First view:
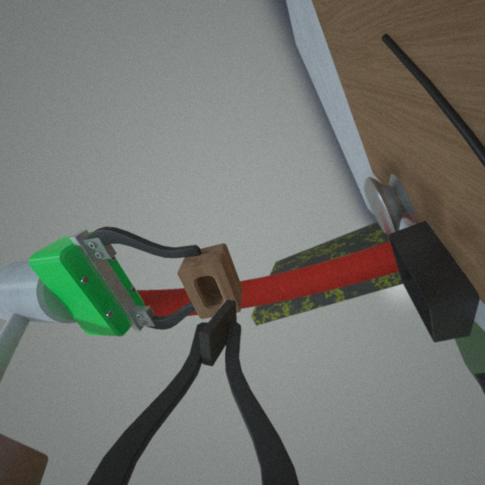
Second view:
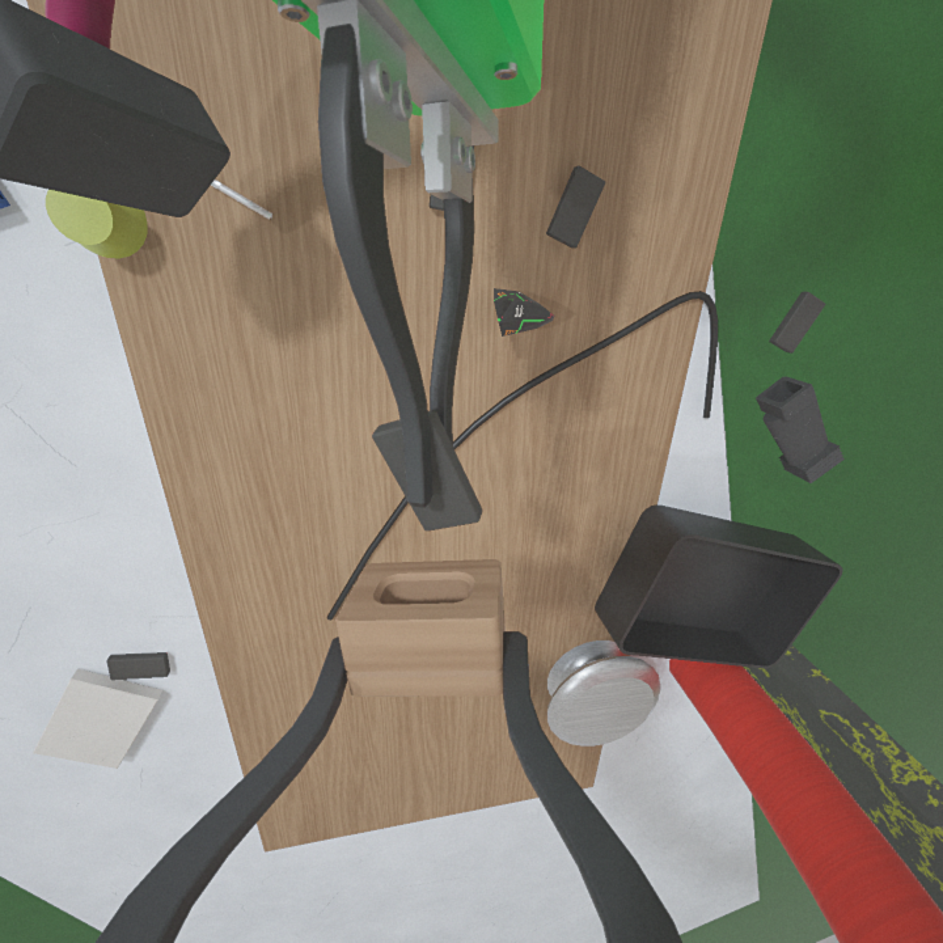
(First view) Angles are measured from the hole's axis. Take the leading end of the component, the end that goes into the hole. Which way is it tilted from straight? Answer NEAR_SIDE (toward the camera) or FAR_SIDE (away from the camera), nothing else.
FAR_SIDE
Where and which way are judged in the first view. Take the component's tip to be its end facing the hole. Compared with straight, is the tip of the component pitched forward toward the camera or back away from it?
The tip is pitched back away from the camera.
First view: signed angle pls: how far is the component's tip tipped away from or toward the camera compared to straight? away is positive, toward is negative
+10°
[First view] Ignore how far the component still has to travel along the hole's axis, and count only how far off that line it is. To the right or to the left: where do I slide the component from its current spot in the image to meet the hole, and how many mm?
To the left, 15 mm
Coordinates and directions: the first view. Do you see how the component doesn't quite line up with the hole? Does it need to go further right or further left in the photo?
It needs to go further left.
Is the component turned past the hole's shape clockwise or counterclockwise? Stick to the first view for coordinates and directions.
clockwise
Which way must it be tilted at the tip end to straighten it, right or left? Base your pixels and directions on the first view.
left
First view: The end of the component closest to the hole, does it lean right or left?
It leans right.
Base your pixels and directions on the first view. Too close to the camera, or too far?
Too far.
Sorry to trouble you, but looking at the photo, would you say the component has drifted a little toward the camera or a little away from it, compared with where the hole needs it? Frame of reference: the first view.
away
